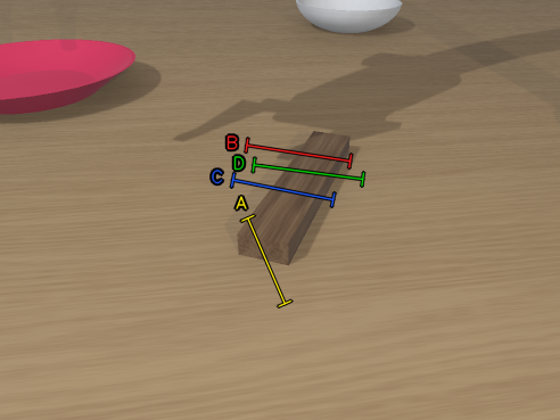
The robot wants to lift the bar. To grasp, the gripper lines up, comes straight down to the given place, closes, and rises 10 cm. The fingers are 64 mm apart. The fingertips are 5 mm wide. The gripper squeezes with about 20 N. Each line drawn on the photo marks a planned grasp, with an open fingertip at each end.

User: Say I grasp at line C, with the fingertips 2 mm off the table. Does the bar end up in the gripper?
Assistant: Yes.
